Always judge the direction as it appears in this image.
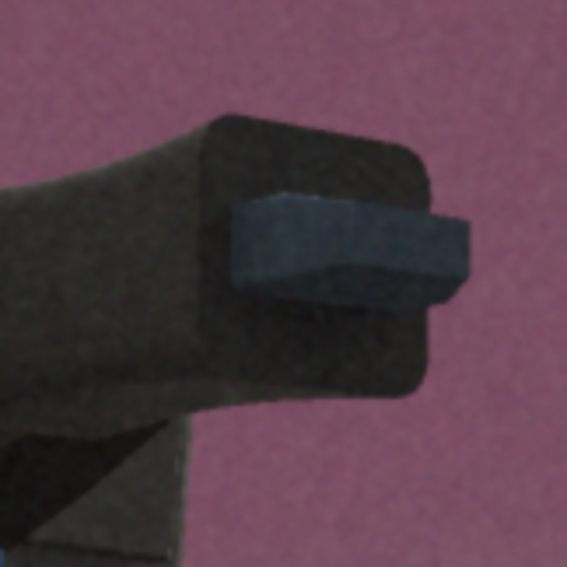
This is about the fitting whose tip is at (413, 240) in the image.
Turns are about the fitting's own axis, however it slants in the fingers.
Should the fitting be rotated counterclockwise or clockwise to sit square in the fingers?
Clockwise
